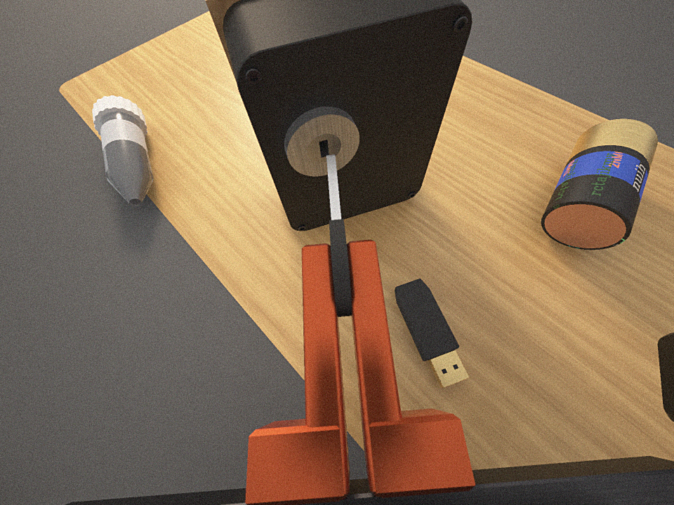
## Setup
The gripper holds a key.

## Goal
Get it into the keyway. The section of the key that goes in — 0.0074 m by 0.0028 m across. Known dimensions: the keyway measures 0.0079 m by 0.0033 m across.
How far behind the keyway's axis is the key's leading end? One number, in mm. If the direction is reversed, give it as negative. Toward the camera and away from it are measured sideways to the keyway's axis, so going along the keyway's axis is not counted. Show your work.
Tip at x=330, y=157, keyway at x=324, y=148
Gap along the axis ≈ 12.1 mm
Pushed straight in, it lands at x=320, y=133
Its miss has a component of 15.4 px toward the viewer
Scale that way ≈ 2.14 px/mm
Offset = 15.4 / 2.14 = 7.2 mm
=> -7.2
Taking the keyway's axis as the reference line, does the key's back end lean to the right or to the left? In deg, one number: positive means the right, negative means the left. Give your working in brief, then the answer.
Tip at x=330, y=157
50 mm back along its center line: x=343, y=303
If it were straight, that would be at x=388, y=293
The difference has a component of 45.3 px to the left
At about 3.87 px/mm, that's 45.3 / 3.87 = 11.7 mm
Its back end leans asin(11.7 / 50) = 14° that way, so its tip points to the right
=> -14
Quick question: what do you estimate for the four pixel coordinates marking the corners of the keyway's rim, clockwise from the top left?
x=318, y=141, x=327, y=139, x=329, y=155, x=321, y=157
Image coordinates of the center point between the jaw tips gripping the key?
x=339, y=254
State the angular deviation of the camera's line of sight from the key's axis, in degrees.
46
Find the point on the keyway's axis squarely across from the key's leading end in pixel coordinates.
x=333, y=172
